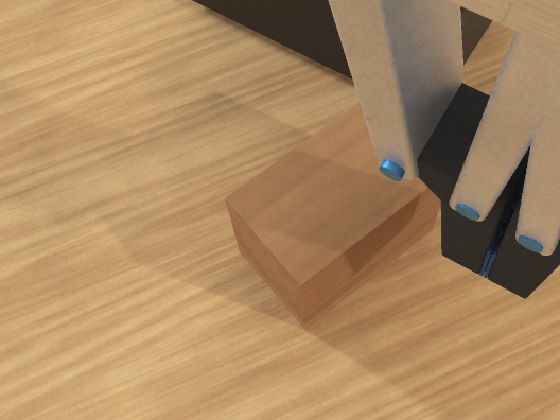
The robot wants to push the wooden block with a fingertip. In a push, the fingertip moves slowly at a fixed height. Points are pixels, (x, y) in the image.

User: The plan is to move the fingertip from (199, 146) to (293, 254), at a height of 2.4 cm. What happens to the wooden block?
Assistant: It slides, and turns counterclockwise by about 50° (seen from above).
